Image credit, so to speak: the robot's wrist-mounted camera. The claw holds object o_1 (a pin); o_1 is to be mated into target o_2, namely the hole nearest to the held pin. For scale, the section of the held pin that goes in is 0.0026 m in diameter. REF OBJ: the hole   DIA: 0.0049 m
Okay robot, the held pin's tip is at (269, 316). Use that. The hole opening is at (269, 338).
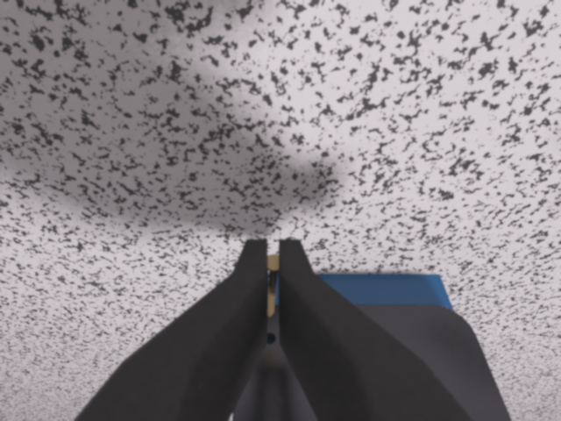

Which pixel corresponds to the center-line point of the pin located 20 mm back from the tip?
(272, 289)

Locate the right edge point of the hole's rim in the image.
(276, 338)

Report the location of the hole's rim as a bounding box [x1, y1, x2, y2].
[263, 332, 275, 344]

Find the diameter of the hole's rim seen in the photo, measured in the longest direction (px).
12

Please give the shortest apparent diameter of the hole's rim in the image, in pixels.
12

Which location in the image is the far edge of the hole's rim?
(269, 332)

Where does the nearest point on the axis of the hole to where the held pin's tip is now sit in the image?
(269, 322)

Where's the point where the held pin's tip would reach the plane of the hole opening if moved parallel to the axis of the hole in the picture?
(270, 333)

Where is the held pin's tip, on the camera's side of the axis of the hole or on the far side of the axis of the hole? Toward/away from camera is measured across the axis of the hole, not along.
Far side

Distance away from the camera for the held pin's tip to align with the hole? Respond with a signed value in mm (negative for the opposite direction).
-2.2

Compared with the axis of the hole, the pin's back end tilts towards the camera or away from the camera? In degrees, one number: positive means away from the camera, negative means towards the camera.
-1

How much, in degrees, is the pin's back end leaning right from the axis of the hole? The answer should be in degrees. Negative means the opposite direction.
3
